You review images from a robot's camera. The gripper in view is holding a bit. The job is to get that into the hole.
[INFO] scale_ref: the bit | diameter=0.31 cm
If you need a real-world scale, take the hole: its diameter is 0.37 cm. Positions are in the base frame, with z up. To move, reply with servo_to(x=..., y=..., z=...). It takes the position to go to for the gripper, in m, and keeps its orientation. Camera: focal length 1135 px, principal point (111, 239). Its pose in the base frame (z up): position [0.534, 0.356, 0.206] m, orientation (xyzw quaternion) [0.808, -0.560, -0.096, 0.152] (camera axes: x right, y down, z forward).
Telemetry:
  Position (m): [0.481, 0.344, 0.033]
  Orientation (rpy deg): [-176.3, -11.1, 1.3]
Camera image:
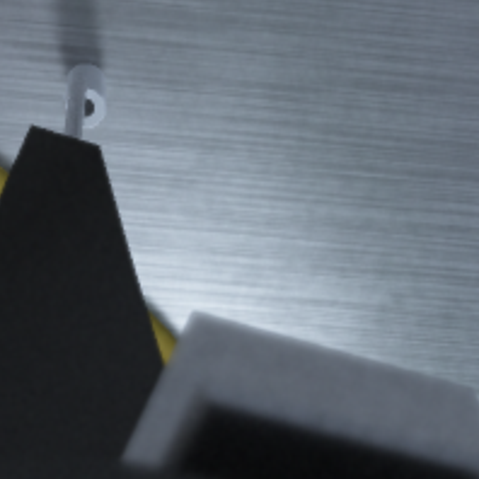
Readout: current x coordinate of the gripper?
0.481 m

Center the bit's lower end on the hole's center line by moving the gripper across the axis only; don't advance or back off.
servo_to(x=0.476, y=0.341, z=0.033)

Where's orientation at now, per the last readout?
[-176.3, -11.1, 1.3]
